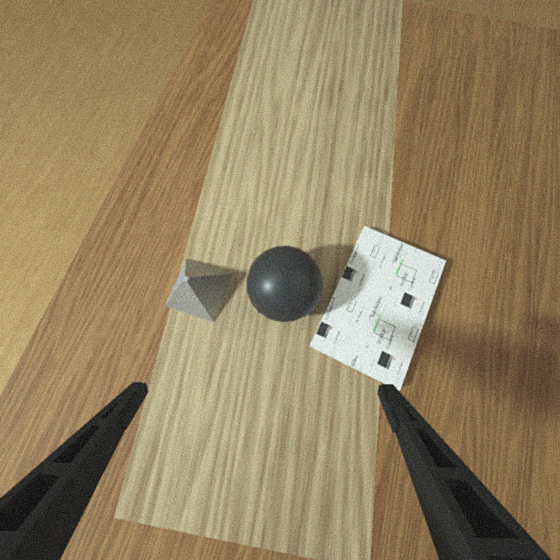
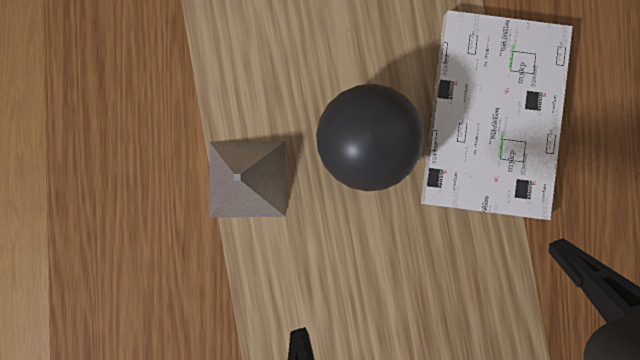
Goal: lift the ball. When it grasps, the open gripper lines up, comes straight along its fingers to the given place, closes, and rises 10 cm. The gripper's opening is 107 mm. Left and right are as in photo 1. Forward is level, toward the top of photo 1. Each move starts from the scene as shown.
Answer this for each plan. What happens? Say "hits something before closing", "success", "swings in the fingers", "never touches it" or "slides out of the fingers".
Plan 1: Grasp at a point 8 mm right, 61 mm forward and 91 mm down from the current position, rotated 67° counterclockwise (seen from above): success
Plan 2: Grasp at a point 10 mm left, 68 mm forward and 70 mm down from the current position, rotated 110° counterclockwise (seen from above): slides out of the fingers
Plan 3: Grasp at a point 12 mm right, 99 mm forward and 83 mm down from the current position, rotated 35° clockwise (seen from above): slides out of the fingers
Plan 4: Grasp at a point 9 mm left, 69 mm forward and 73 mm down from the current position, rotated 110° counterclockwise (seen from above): slides out of the fingers
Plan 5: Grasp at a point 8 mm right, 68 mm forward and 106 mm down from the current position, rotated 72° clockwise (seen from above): success
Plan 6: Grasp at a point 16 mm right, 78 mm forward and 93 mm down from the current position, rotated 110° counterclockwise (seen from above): success
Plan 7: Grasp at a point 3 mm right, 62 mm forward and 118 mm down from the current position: hits something before closing
